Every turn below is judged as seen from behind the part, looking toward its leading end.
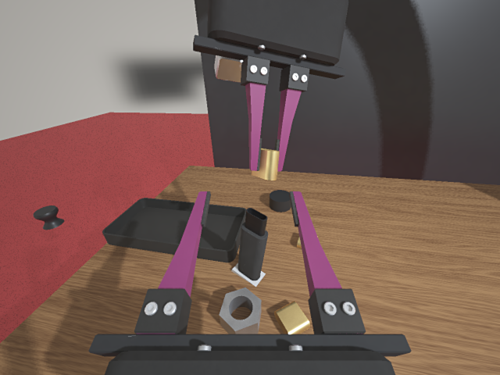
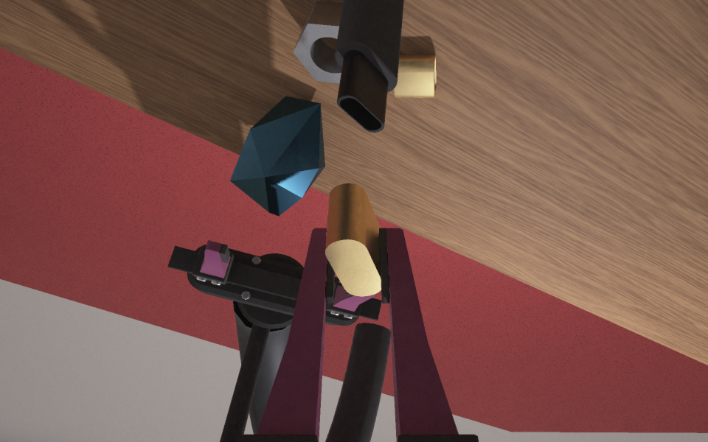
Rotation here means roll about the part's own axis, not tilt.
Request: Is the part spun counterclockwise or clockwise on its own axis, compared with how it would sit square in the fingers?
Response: counterclockwise
